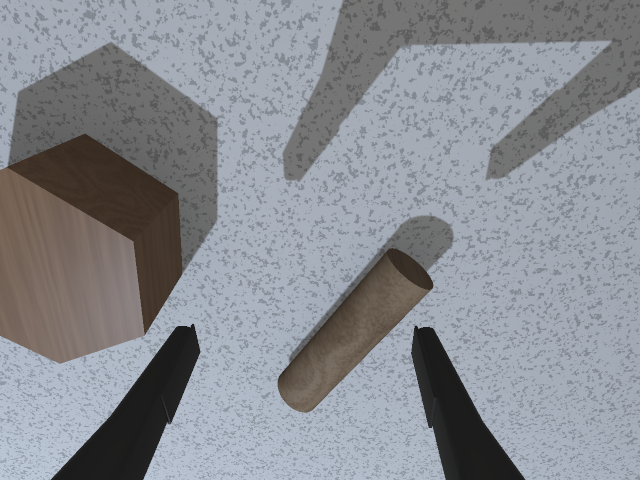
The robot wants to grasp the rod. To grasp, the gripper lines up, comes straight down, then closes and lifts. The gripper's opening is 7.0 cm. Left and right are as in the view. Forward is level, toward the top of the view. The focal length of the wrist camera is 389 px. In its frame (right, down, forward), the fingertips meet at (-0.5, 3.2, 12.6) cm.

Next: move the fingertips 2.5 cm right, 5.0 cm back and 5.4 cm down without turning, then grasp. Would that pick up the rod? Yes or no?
Yes

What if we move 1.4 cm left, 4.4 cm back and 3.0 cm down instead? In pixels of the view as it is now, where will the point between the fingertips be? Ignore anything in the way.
(278, 364)

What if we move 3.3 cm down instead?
(309, 280)
